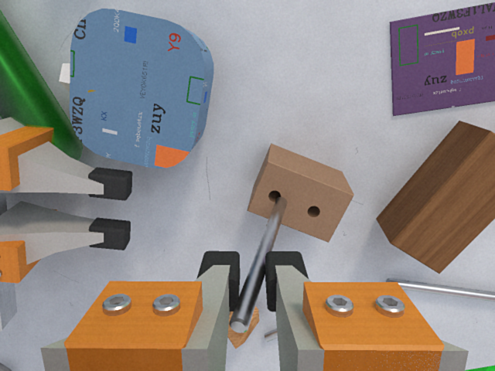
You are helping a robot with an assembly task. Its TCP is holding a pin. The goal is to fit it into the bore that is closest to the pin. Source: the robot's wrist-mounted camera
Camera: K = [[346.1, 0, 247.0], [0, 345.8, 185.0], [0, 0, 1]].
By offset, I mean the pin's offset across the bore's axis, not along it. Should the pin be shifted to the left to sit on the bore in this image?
Yes
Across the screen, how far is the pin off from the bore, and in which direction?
2.9 mm to the right
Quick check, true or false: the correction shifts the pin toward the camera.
True
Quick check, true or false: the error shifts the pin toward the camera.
False
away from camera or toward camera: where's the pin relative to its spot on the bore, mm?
away from camera, 2.0 mm
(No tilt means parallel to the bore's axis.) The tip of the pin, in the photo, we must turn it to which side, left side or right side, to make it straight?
left
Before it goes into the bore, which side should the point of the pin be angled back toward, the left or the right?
It should be angled back toward the left.
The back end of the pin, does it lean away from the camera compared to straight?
Yes
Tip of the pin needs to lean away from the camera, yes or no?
Yes
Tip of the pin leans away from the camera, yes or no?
No
